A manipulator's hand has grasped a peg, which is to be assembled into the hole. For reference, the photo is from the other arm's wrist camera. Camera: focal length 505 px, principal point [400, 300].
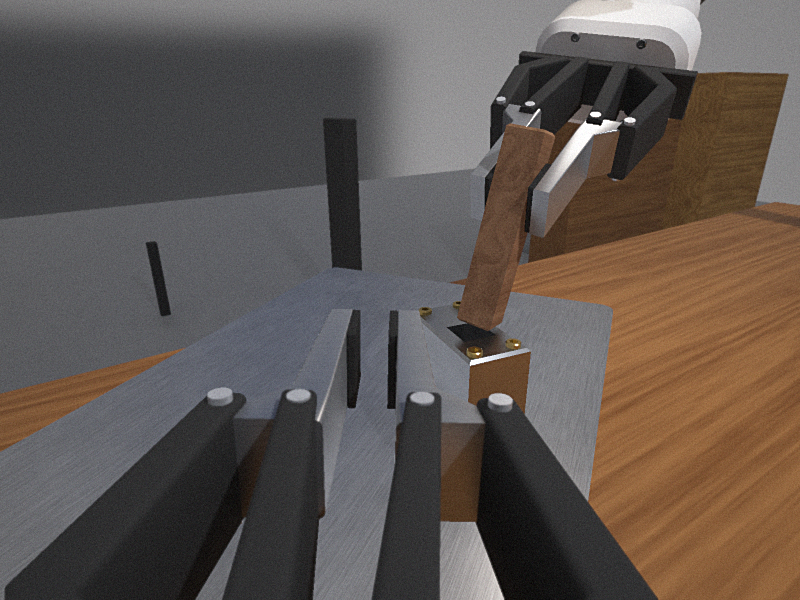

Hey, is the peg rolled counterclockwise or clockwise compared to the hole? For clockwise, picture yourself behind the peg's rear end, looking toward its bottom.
counterclockwise
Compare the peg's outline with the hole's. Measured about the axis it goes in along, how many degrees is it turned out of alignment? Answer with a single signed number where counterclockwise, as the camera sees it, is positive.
+36 degrees
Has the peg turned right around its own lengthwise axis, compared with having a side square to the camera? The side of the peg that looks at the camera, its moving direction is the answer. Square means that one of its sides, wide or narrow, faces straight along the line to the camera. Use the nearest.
no
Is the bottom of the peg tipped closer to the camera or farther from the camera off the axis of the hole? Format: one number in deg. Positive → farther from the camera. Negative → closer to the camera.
-6
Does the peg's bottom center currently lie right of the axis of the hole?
yes
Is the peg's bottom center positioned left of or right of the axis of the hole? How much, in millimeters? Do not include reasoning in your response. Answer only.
4 mm right
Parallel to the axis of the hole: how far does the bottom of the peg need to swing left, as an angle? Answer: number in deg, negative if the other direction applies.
-11
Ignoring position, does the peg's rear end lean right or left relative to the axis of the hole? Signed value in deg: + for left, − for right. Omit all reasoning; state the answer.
-11
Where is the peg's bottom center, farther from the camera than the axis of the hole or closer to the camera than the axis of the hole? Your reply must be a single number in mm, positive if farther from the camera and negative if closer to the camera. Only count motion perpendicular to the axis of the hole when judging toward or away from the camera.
2
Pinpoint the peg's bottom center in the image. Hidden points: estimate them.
[479, 322]
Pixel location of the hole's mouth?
[470, 331]
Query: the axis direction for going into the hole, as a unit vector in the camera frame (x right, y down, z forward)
[0.01, 0.93, 0.38]
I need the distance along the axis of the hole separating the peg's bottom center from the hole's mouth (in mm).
4
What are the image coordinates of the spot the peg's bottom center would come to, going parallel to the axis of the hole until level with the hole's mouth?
[478, 329]
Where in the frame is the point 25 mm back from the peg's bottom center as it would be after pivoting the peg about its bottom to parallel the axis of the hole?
[481, 271]
